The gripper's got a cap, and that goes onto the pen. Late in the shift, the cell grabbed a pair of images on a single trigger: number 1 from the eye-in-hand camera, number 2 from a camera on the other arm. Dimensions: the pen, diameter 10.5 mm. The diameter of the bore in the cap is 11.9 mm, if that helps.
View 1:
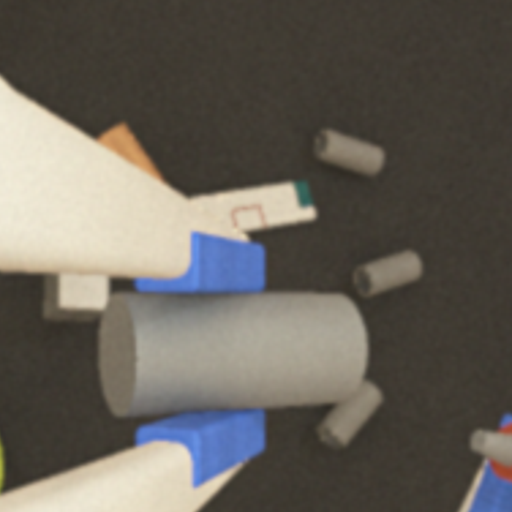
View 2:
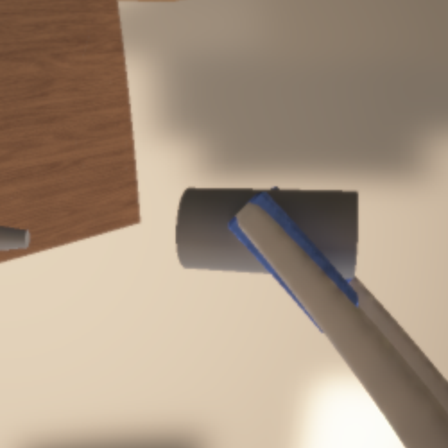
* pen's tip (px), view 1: (478, 440)
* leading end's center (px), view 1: (337, 348)
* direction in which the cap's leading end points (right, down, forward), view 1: [0.83, -0.01, 0.55]
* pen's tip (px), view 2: (27, 239)
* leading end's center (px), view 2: (186, 228)
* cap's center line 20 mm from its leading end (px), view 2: (293, 232)
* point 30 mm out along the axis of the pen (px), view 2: (195, 244)
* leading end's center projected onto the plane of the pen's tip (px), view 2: (35, 224)
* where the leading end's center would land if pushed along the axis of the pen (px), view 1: (479, 399)
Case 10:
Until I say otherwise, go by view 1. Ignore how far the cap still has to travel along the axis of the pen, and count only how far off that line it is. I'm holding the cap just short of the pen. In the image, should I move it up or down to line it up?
down
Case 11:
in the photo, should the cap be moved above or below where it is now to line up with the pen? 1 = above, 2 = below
2
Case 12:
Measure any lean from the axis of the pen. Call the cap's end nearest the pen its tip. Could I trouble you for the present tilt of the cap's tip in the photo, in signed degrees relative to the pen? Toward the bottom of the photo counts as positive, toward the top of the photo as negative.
-18°
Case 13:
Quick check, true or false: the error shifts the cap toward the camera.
False
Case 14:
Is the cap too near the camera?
No
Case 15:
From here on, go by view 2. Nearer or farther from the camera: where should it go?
nearer
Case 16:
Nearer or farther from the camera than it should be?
farther
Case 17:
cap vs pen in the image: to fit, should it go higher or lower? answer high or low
low
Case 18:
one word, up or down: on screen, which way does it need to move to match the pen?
down
